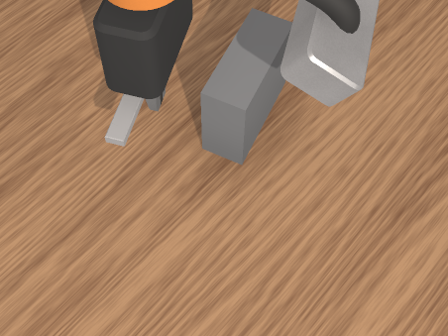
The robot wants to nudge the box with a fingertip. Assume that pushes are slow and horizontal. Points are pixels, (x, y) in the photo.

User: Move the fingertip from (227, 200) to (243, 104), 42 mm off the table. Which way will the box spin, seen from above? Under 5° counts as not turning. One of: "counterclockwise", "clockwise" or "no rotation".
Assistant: no rotation
